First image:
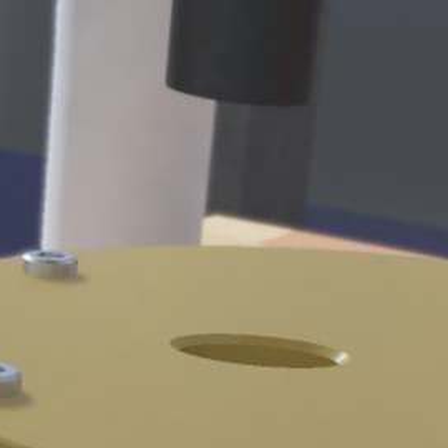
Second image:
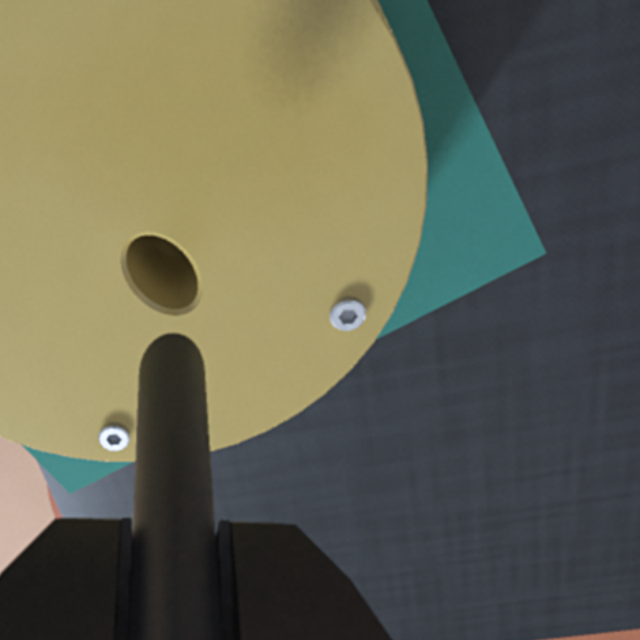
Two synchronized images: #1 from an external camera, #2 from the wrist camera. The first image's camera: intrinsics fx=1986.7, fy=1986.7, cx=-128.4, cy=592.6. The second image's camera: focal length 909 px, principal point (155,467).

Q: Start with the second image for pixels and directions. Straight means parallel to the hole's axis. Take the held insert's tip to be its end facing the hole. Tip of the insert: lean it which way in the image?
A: Right
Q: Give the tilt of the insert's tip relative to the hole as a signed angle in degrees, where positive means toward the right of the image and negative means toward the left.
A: -3°
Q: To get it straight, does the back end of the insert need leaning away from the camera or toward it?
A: Away from the camera
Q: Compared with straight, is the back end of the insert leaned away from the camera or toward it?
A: Toward the camera
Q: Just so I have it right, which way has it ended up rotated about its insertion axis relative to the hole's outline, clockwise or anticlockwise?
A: Clockwise
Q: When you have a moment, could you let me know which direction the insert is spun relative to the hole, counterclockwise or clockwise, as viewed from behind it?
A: Clockwise
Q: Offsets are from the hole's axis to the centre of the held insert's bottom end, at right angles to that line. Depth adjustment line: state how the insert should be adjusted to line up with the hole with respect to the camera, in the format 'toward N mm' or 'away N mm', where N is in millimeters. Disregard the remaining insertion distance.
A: toward 3.6 mm
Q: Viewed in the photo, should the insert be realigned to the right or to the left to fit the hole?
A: Left
